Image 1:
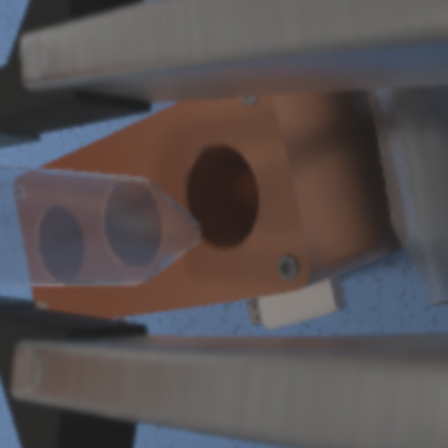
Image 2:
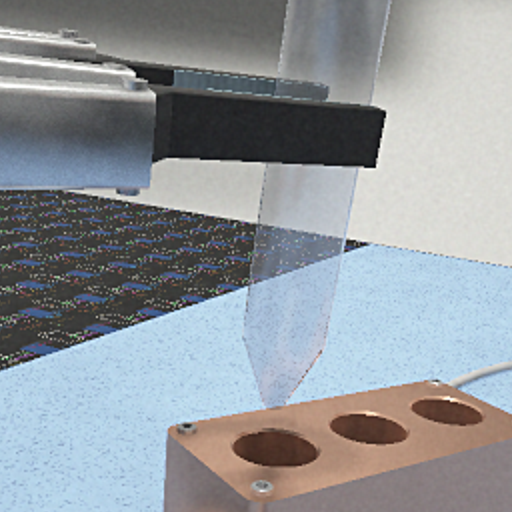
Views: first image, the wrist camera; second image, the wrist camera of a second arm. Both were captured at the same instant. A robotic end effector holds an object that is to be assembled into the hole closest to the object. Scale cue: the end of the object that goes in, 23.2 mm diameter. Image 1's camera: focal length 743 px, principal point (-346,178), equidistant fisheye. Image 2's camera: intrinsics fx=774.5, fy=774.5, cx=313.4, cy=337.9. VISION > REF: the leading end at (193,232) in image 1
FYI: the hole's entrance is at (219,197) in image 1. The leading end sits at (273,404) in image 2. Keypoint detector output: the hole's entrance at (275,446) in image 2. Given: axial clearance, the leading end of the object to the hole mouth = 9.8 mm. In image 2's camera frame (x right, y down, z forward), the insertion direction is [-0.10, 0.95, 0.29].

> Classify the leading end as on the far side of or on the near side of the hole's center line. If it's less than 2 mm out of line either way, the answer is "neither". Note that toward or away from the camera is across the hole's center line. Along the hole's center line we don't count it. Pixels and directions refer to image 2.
Far side

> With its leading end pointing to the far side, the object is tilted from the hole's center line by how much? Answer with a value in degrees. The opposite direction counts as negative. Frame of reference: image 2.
+8

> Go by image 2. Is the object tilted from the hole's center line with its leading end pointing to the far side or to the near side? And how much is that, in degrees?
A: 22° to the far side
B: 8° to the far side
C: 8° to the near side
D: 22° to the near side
B

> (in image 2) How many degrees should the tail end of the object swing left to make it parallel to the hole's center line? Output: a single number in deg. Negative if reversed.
+4

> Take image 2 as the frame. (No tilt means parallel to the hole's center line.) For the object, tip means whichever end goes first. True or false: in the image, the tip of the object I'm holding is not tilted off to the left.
False
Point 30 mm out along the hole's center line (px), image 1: (137,212)
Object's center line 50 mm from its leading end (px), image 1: (32,226)
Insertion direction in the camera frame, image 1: [0.99, -0.10, 0.14]
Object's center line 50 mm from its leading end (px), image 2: (300,238)
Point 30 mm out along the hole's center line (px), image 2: (285,345)
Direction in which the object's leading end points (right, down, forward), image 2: [-0.16, 0.89, 0.42]
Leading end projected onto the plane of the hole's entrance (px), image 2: (270,436)
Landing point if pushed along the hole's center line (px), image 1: (217,227)

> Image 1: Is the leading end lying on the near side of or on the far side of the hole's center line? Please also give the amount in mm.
Far side, 2.3 mm

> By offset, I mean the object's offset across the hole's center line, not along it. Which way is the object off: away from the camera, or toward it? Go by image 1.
away
